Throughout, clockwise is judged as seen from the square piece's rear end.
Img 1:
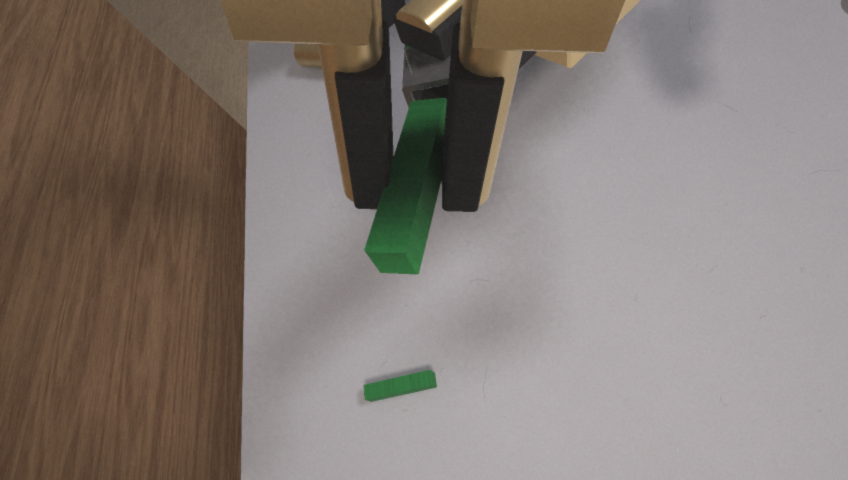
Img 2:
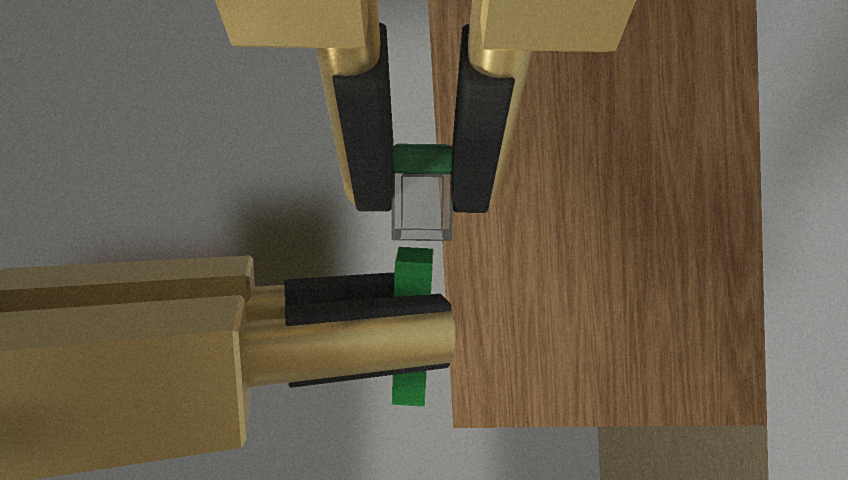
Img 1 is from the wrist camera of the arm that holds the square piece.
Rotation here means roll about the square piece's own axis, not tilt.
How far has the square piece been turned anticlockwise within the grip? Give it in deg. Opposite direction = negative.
19
